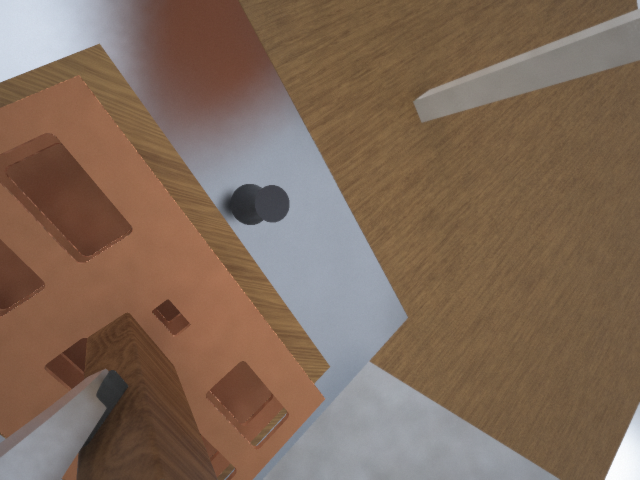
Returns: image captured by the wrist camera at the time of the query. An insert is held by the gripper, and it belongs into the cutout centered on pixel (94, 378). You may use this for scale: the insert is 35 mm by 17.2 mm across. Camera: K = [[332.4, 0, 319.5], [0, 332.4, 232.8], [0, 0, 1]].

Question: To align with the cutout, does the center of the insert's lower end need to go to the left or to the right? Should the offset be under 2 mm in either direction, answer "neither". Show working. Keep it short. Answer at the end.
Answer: Tip at (133, 354), cutout at (94, 378)
Gap along the axis ≈ 17.6 mm
Pushed straight in, it lands at (132, 340)
Its miss has a component of 36.5 px to the right
Scale that way ≈ 2.58 px/mm
Offset = 36.5 / 2.58 = 14.1 mm
So: Left

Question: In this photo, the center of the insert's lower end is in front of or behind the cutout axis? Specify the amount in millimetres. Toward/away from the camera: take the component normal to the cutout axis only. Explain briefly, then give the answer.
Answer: Tip at (133, 354), cutout at (94, 378)
Gap along the axis ≈ 17.6 mm
Pushed straight in, it lands at (132, 340)
Its miss has a component of 33.9 px toward the viewer
Scale that way ≈ 2.15 px/mm
Offset = 33.9 / 2.15 = 15.8 mm
So: In front, 15.8 mm

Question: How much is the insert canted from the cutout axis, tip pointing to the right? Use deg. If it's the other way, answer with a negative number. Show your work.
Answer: Tip at (133, 354)
50 mm back along its center line: (148, 430)
If it were straight, that would be at (138, 418)
The difference has a component of 10.2 px to the right
At about 3.9 px/mm, that's 10.2 / 3.9 = 2.6 mm
Its rear end leans asin(2.6 / 50) = 3° that way, so its tip points to the left
So: -3

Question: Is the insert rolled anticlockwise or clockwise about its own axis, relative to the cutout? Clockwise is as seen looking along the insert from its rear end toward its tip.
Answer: Clockwise

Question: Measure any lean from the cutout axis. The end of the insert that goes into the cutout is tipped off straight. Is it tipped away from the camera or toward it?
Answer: toward

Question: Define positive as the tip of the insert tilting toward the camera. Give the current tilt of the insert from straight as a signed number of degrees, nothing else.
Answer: 5

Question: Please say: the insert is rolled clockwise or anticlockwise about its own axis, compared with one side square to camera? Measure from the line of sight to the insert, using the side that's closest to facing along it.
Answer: Anticlockwise

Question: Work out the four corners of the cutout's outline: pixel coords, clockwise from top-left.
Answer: (41, 367), (85, 335), (140, 388), (103, 420)

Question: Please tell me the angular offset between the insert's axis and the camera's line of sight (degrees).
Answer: 27°

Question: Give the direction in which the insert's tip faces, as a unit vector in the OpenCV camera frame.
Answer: [-0.55, -0.15, 0.82]

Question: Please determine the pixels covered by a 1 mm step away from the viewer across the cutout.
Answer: 2.2
